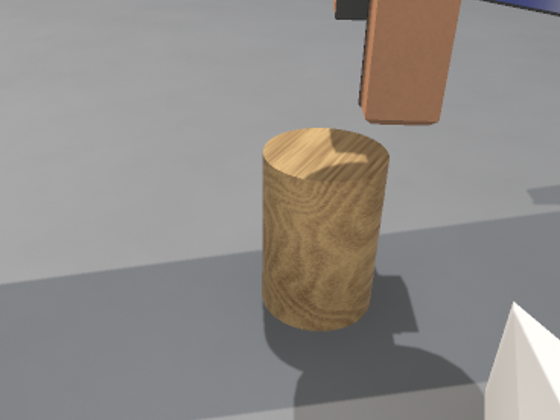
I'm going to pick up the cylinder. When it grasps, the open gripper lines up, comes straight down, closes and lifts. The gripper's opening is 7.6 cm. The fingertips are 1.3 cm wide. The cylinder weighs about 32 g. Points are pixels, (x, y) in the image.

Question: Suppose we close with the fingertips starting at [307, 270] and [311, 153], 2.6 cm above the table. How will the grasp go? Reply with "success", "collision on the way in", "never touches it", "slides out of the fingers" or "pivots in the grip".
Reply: success
